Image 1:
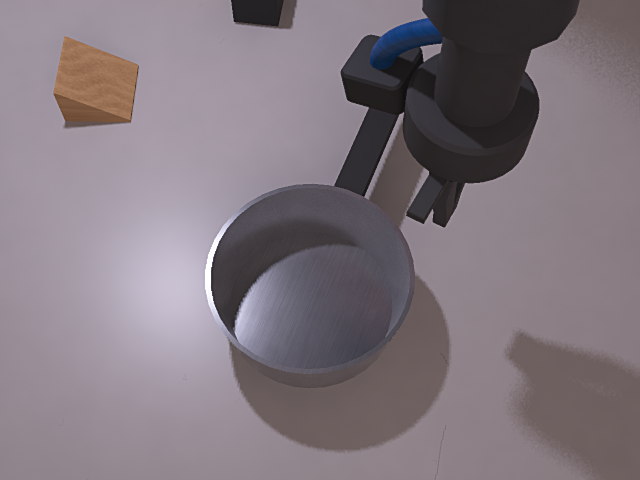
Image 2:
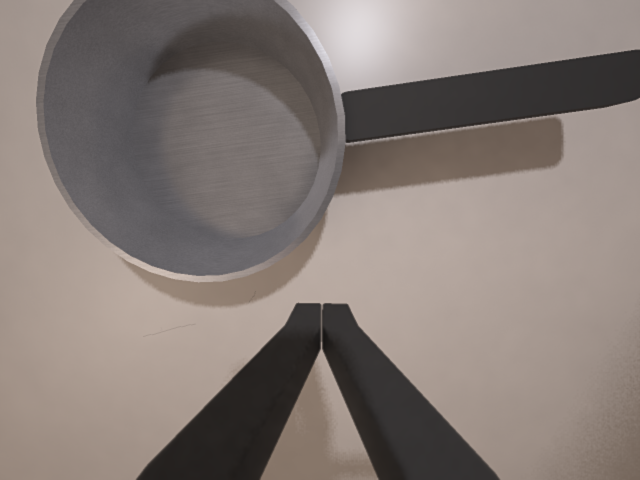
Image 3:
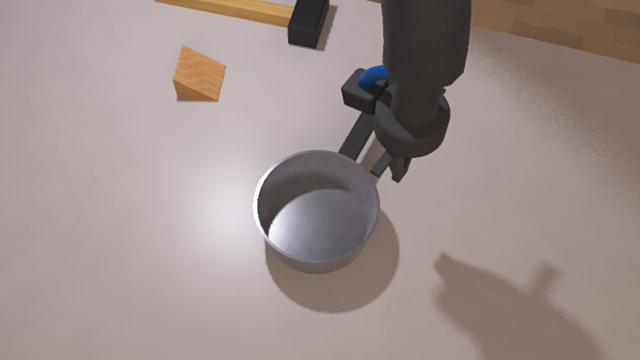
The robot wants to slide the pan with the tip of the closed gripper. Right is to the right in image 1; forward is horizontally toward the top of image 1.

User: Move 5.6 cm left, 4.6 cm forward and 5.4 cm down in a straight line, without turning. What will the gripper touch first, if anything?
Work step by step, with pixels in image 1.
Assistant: Path of the gripper's tip: (444, 213) to (356, 195)
Height above the table: 10.4 cm to 5.0 cm
After 8.0 cm, a finger hits the pan at (370, 201).
Answer: The pan
